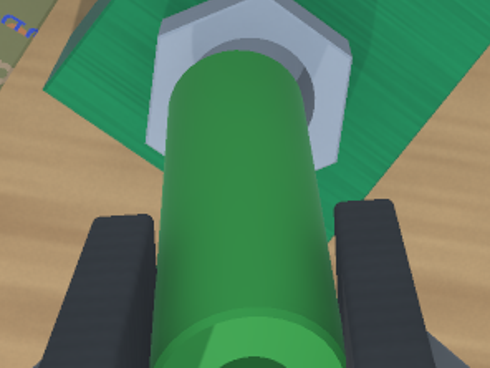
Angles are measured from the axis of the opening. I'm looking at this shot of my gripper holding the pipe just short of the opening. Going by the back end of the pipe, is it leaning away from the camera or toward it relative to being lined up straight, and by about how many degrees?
Away from the camera, 7°

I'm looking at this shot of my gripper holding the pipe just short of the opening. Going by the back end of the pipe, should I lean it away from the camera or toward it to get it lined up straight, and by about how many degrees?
Toward the camera, 7°

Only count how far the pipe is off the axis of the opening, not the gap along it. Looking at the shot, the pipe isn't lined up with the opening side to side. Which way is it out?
Left

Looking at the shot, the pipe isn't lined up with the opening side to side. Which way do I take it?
Right

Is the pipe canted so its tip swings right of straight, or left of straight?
Left
